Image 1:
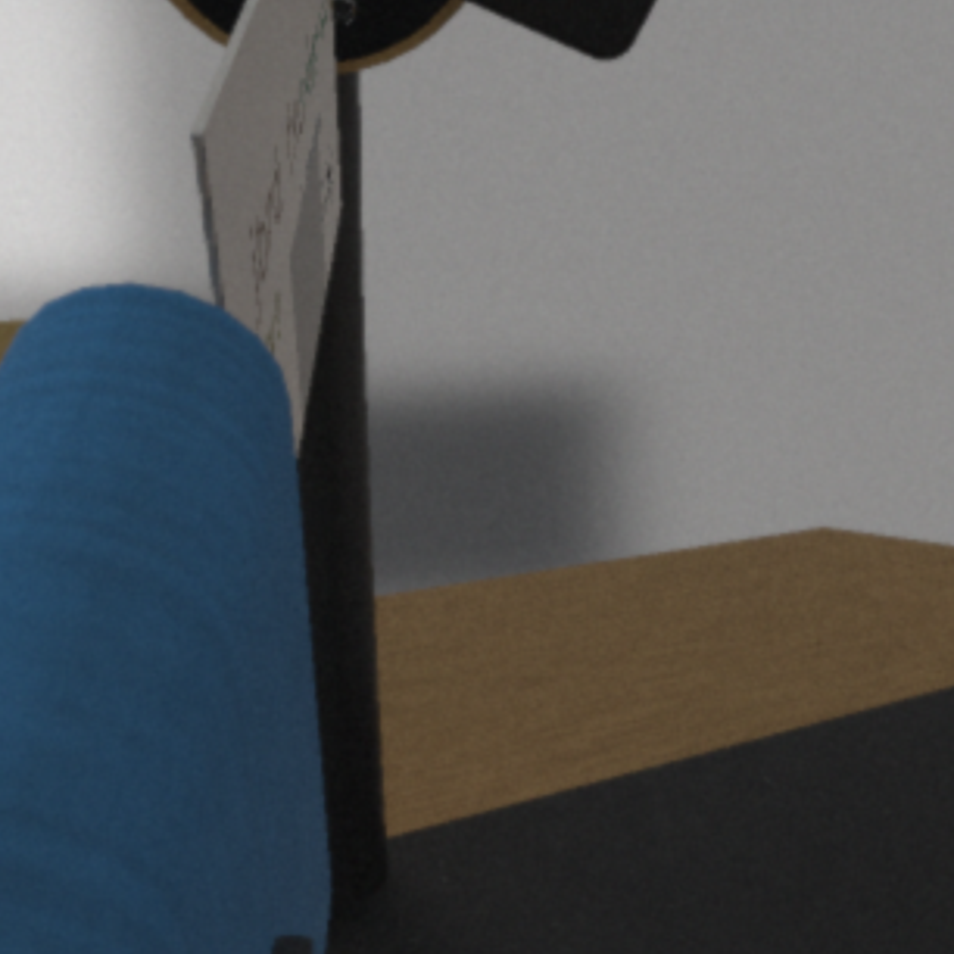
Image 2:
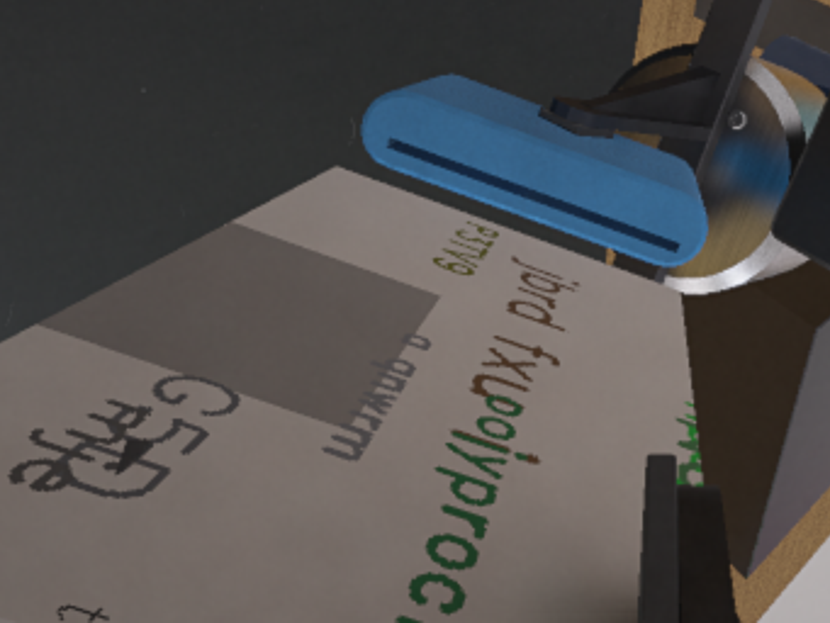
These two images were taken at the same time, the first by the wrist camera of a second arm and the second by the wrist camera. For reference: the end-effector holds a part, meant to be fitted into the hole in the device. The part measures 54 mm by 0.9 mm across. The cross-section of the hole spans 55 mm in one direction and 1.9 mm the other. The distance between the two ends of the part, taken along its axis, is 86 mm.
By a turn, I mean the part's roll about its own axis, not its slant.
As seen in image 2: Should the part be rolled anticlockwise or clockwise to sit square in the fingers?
Anticlockwise
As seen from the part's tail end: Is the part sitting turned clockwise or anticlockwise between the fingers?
Clockwise
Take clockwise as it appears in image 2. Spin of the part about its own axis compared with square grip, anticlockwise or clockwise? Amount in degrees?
18° clockwise
